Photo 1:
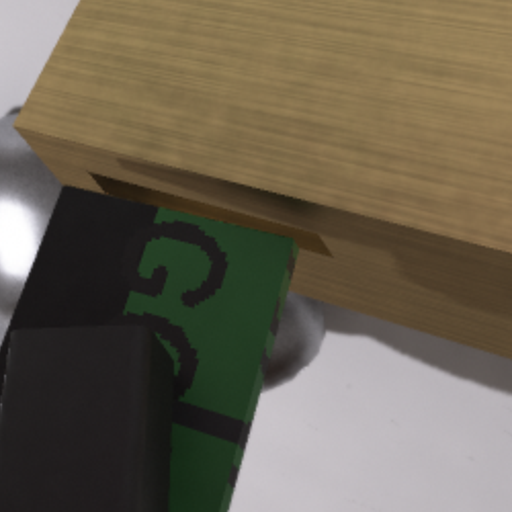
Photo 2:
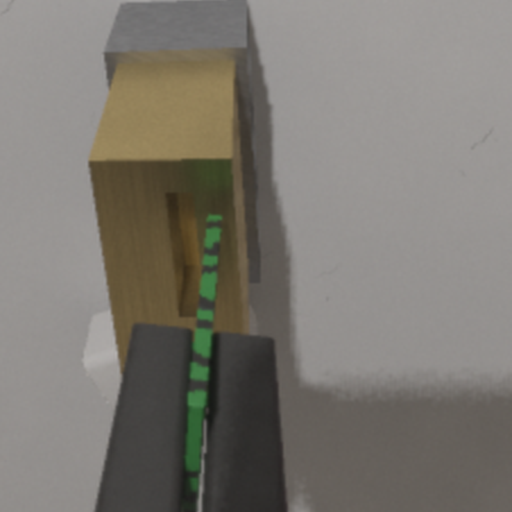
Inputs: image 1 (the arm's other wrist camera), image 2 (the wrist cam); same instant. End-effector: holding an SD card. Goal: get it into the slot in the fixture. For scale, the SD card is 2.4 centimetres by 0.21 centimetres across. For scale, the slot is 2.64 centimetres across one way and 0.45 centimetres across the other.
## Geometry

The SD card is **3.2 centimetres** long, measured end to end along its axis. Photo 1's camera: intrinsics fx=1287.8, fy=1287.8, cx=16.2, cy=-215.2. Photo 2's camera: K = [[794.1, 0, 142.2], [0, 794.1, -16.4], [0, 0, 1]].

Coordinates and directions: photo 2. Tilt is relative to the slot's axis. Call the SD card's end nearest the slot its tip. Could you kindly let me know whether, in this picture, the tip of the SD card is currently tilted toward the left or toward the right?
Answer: The tip is tilted toward the right.

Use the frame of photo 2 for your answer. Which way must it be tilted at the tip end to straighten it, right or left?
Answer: left

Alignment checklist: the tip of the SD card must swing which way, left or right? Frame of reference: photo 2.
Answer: left

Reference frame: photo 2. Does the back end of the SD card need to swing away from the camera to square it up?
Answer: No

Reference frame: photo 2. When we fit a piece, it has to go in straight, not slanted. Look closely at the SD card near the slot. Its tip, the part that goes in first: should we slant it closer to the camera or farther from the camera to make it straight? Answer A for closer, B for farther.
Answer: B

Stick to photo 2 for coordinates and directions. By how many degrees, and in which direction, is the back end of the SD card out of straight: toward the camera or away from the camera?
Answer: 5°, away from the camera

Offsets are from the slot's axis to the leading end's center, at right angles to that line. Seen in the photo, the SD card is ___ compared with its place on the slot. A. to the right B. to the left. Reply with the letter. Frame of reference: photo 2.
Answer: A

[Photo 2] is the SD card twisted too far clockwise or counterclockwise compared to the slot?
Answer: clockwise

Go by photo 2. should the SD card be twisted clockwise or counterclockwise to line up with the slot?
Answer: counterclockwise
